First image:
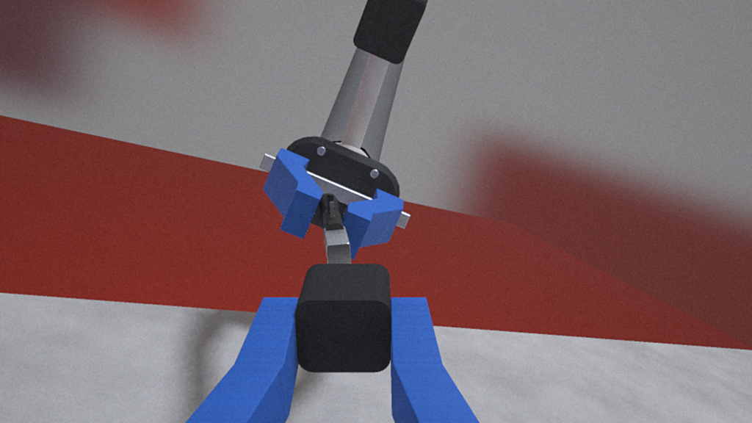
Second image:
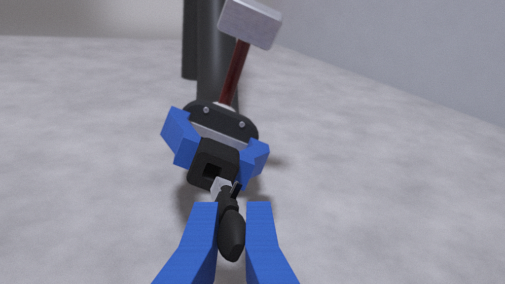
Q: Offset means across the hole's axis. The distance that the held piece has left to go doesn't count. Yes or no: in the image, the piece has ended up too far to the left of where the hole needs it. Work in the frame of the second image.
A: No
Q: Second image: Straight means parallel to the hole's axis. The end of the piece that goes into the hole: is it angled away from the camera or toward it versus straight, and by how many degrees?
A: Toward the camera, 2°
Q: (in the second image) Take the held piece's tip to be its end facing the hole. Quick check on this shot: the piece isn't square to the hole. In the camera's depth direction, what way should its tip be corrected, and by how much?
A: Away from the camera, 2°
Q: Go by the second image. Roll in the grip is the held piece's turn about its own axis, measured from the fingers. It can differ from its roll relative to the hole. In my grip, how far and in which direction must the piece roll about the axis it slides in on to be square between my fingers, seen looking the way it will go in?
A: 27° counterclockwise
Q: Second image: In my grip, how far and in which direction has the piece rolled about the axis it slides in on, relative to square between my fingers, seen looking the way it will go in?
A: 27° clockwise
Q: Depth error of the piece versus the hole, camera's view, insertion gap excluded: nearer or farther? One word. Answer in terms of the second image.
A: nearer
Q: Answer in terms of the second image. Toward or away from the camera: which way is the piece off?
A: Toward the camera
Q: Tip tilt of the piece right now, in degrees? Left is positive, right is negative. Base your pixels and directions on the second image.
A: +9°
